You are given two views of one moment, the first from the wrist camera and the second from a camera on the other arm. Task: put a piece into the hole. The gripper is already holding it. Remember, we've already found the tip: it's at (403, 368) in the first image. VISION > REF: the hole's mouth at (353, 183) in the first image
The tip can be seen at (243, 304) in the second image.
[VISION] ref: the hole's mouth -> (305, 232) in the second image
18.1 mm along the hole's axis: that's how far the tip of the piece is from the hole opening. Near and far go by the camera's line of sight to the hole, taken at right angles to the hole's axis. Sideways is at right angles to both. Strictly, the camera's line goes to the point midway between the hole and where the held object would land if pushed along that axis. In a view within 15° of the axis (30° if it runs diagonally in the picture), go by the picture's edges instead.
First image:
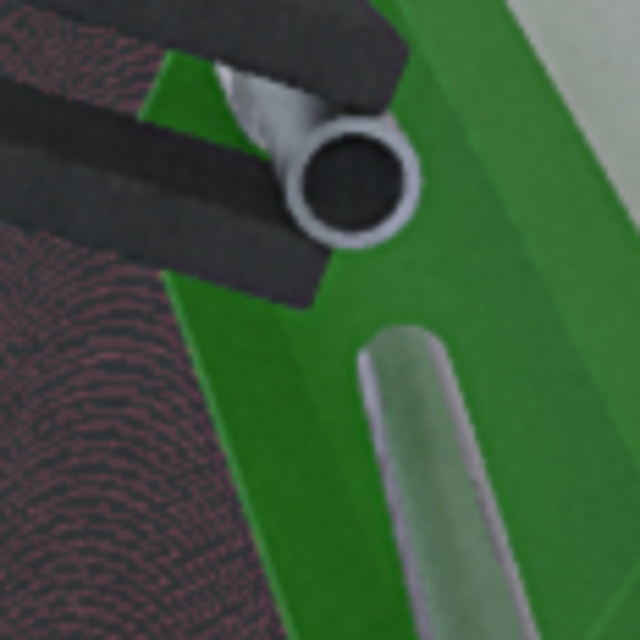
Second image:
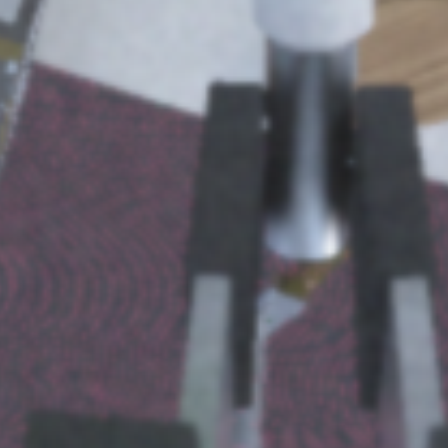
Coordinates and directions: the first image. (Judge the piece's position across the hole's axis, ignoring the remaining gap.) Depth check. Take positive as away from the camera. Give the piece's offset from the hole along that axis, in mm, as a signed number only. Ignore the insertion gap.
+9.4
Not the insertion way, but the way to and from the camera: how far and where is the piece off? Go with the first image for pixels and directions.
9.4 mm too far from the camera
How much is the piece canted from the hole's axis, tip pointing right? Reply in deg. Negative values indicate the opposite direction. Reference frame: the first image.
3
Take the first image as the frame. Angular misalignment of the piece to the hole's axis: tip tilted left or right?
right
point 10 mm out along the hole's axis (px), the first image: (371, 218)
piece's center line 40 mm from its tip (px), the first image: (467, 598)
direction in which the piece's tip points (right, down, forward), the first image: [0.05, -0.48, 0.88]
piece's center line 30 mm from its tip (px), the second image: (238, 436)
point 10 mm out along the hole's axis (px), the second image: (304, 287)
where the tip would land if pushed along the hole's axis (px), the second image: (242, 209)
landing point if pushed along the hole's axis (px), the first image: (370, 294)
